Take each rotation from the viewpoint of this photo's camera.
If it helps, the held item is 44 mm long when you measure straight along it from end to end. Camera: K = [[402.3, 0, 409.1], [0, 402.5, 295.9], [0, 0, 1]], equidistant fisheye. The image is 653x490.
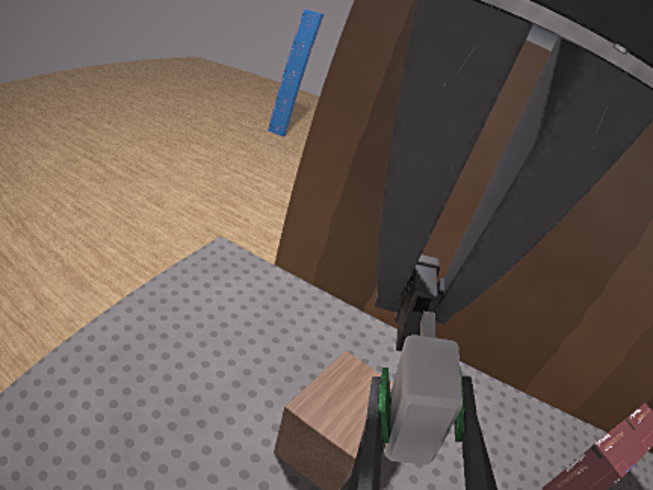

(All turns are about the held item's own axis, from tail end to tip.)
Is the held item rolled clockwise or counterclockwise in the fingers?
clockwise
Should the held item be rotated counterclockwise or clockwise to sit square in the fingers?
counterclockwise
